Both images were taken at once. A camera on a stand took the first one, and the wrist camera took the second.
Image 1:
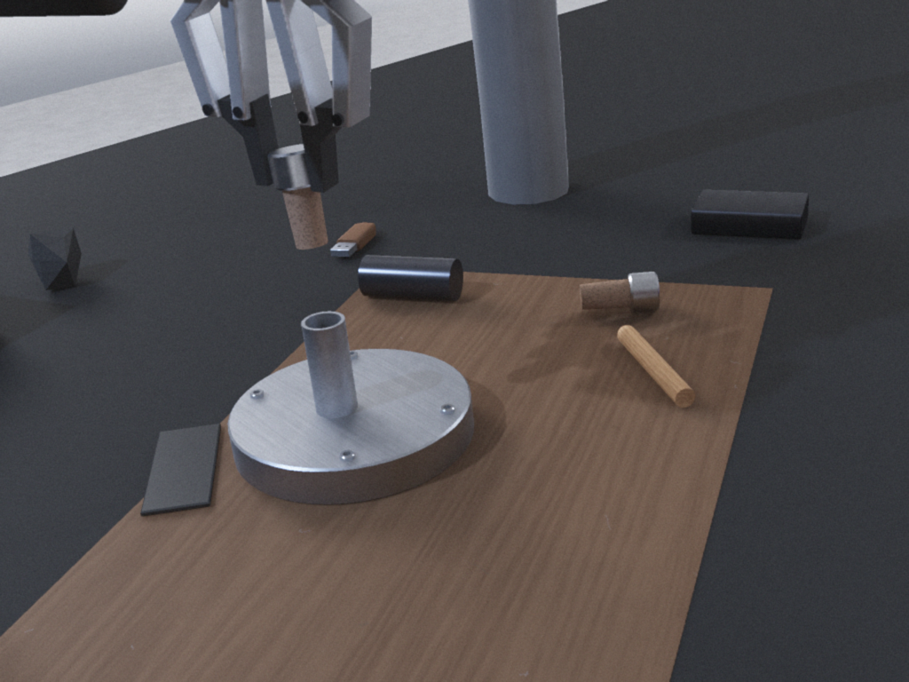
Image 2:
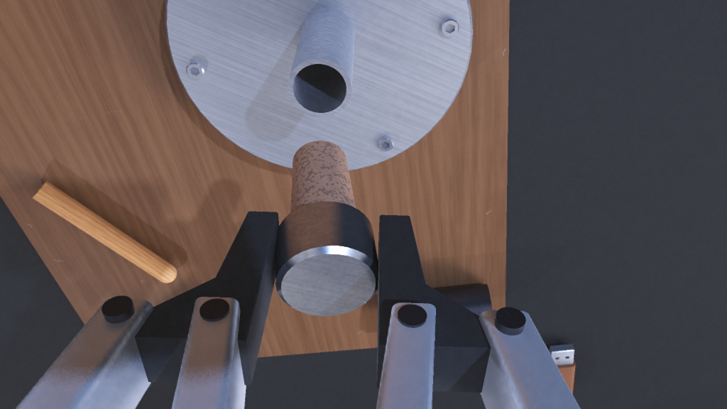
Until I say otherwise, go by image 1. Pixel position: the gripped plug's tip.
(312, 244)
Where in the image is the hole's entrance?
(323, 320)
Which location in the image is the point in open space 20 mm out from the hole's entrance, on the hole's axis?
(315, 275)
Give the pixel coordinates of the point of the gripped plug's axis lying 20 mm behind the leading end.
(302, 195)
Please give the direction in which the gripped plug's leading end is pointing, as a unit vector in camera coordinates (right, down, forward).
[0.16, 0.93, 0.33]
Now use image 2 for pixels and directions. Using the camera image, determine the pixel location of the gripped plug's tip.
(319, 162)
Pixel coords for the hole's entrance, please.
(319, 89)
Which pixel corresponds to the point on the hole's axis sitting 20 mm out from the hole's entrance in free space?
(314, 125)
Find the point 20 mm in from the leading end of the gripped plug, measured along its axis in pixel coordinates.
(323, 220)
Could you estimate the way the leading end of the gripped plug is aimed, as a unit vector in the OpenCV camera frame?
[-0.10, -0.66, 0.74]
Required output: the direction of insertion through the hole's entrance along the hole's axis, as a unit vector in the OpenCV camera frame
[0.01, -0.61, 0.79]
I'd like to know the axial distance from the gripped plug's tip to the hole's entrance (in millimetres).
31.5
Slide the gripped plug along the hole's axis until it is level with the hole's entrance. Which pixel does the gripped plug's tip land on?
(327, 100)
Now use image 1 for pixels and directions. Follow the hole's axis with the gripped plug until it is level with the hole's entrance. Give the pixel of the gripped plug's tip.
(323, 316)
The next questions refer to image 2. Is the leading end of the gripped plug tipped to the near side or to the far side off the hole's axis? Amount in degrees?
2.8 degrees to the near side
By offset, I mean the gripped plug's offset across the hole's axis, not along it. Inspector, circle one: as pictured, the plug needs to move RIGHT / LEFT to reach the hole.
Left
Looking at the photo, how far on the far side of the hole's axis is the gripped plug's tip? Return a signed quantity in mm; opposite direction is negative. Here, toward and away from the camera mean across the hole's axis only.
3.1
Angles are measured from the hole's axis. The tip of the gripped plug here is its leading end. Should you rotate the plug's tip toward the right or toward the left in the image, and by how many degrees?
Toward the right, 6.9°
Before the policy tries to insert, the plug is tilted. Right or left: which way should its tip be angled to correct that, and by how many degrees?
Right, 6.9 degrees
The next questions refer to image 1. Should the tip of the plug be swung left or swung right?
It should be swung left.
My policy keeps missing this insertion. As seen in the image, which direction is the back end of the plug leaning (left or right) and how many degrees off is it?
Left, 2.6 degrees
